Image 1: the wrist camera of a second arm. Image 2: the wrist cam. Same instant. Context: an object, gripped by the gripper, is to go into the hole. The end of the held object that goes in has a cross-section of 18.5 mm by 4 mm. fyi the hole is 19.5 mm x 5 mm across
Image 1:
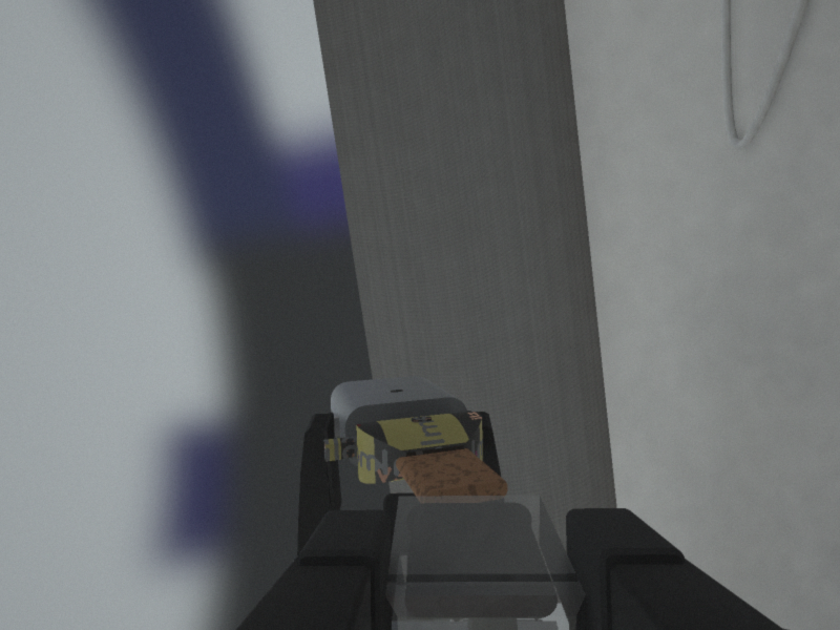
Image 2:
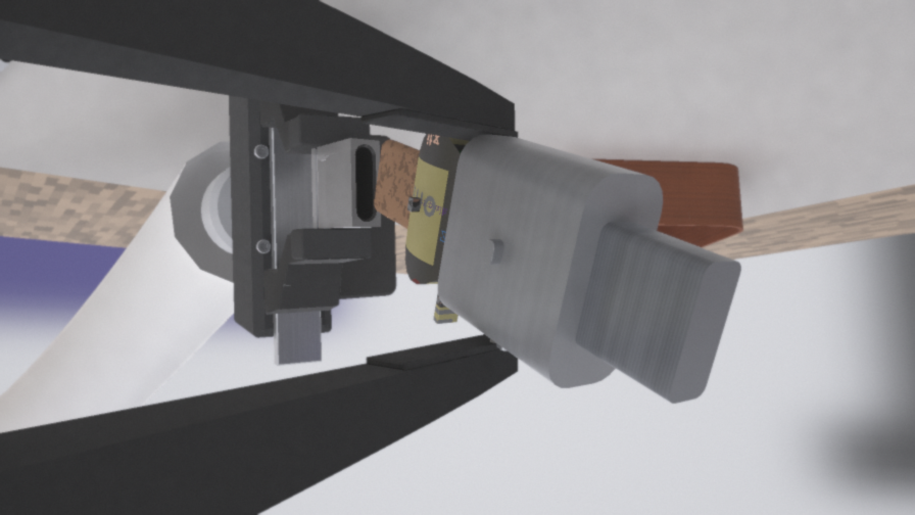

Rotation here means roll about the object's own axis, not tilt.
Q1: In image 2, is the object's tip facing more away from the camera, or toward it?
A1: Away
